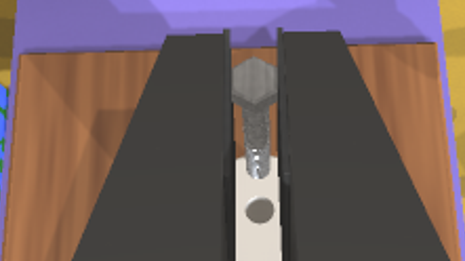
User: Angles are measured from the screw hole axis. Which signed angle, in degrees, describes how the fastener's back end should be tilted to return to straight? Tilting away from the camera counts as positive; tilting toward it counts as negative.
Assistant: +3°
